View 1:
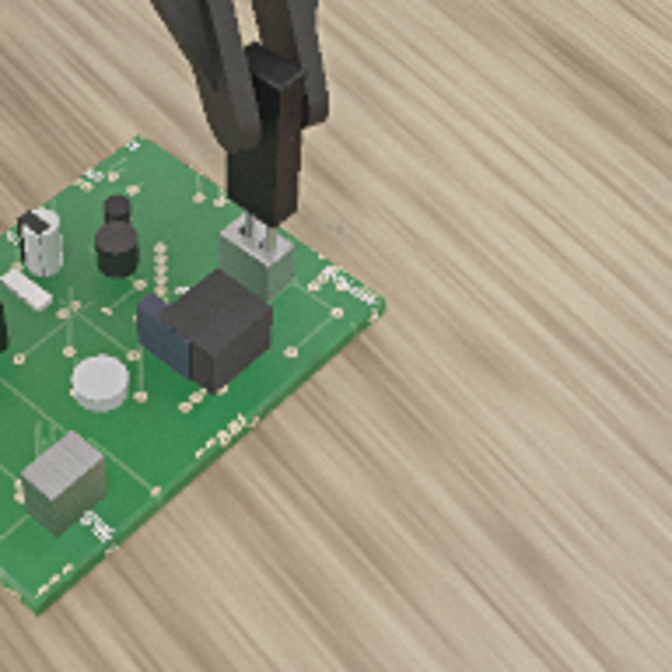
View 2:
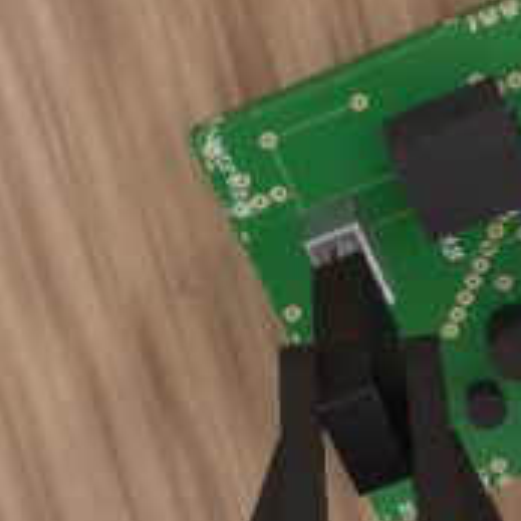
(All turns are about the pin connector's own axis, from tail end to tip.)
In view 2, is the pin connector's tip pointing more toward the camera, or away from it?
away
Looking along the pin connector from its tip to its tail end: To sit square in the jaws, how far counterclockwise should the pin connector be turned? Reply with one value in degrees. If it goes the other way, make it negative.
19.5
